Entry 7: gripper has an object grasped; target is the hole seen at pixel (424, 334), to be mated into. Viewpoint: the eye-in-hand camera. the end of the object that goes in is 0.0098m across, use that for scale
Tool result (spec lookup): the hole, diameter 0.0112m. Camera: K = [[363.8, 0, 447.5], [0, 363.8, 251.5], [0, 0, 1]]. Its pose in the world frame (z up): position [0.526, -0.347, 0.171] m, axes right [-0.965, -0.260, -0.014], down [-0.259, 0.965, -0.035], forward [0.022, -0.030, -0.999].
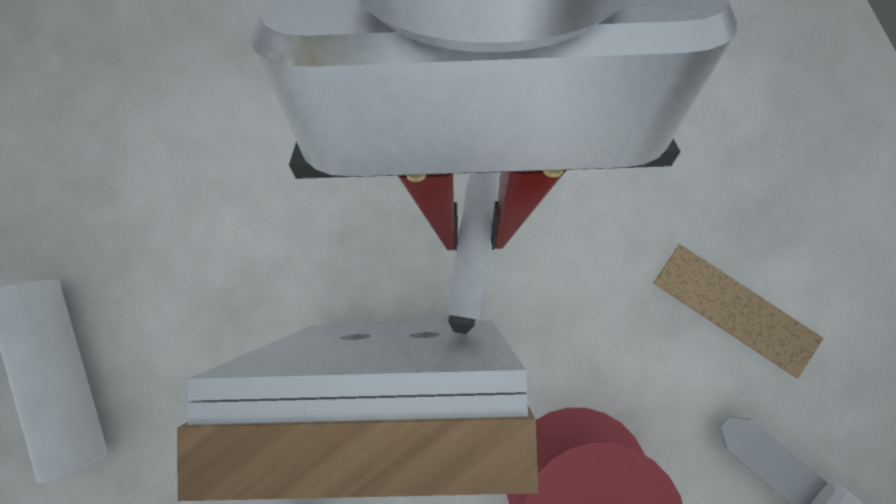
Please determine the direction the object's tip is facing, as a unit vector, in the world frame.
[-0.10, 0.98, 0.17]
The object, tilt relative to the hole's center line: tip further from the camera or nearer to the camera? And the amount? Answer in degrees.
9.8 degrees nearer
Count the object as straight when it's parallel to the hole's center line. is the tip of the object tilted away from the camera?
no
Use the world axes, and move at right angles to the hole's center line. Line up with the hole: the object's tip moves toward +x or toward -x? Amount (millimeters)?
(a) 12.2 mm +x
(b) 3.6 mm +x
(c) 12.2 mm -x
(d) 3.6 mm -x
a
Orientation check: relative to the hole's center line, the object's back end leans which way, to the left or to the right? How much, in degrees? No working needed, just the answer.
11.3 degrees right
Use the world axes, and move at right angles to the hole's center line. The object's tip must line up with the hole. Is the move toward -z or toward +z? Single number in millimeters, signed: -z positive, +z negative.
2.7
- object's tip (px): [459, 333]
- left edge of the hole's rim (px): [409, 335]
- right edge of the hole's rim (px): [440, 334]
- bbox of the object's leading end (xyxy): [453, 332, 466, 334]
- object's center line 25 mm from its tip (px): [470, 265]
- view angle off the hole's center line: 79.3 degrees
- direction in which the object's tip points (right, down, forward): [-0.16, 0.97, -0.20]
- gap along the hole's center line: 0.7 mm
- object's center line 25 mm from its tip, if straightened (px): [457, 263]
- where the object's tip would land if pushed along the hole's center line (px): [459, 335]
